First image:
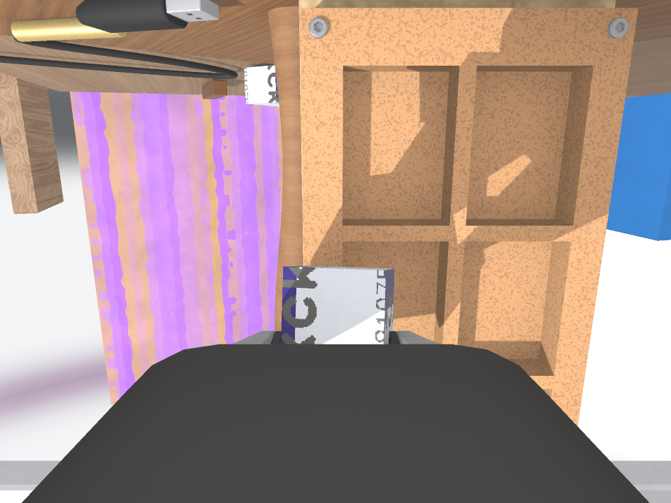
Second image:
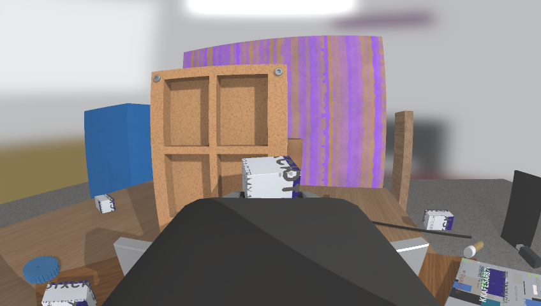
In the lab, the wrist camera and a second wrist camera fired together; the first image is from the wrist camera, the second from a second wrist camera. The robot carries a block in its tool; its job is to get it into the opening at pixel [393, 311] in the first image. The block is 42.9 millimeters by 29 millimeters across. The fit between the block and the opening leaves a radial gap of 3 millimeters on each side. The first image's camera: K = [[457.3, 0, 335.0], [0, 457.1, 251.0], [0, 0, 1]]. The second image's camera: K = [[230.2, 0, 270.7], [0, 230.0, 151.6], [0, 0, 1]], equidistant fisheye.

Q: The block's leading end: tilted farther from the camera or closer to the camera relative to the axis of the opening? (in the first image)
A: farther
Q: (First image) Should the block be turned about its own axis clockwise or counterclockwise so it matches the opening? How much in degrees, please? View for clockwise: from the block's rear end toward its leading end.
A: 0.0°
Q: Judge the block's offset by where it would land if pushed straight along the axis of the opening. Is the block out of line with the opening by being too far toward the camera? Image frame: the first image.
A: No
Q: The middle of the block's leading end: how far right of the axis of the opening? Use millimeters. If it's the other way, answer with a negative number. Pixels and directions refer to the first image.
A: -16.3
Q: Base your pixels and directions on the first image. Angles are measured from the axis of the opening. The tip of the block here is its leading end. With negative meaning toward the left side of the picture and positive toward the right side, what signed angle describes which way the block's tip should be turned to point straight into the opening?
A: -10.2°
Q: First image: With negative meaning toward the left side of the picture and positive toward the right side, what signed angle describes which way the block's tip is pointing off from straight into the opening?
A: +10.2°
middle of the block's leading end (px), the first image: (347, 333)
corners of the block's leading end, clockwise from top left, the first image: (306, 265), (394, 268), (390, 405), (302, 395)
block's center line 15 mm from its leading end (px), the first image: (337, 341)
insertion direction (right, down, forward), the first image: [0.00, -0.24, 0.97]
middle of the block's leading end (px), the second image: (265, 187)
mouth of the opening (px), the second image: (242, 189)
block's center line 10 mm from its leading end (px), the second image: (268, 195)
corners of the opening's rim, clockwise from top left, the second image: (216, 154), (267, 154), (268, 221), (220, 220)
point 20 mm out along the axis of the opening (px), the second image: (238, 197)
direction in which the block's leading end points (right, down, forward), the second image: [-0.23, -0.36, 0.91]
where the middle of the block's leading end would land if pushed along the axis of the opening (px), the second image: (265, 183)
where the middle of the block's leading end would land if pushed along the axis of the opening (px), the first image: (346, 321)
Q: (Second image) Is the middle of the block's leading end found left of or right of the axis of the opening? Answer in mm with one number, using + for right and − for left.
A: 14.2
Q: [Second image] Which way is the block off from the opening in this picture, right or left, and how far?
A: Right, 14.2 mm
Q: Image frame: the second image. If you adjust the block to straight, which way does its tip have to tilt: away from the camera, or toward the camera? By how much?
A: Away from the camera, 10.7 degrees
